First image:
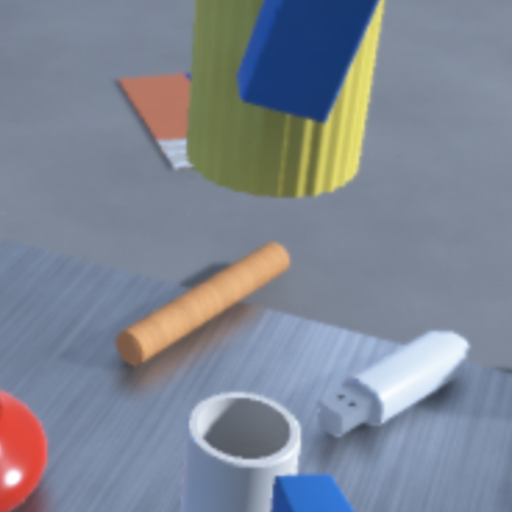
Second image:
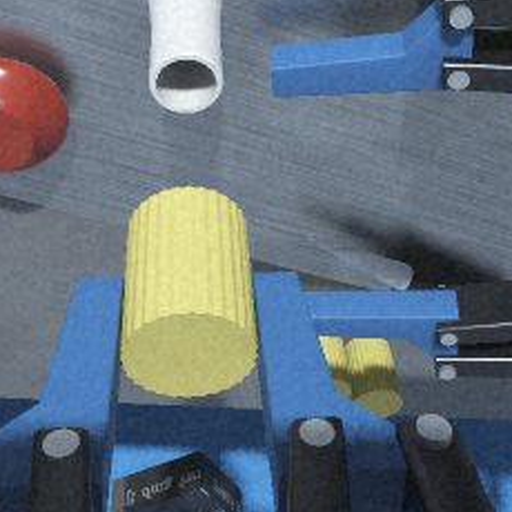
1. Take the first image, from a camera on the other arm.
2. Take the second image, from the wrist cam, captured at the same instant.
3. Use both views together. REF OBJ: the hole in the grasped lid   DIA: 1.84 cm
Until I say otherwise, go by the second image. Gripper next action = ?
It's lined up and straight, so guide it straight on.
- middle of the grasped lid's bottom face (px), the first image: (270, 157)
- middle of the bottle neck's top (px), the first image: (243, 427)
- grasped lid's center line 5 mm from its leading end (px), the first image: (274, 122)
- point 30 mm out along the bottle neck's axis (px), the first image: (262, 259)
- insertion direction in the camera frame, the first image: [0.00, 0.86, 0.51]
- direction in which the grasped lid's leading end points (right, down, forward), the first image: [0.00, 0.86, 0.51]
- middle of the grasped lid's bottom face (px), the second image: (187, 230)
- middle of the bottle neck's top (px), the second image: (186, 84)
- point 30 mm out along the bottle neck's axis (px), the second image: (187, 172)
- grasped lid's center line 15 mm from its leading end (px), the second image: (188, 293)
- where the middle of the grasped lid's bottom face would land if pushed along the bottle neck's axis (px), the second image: (186, 86)
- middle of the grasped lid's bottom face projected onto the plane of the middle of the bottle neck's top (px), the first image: (241, 426)

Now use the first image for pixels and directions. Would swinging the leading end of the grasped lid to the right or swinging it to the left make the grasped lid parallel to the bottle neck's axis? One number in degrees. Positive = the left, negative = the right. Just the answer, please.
0
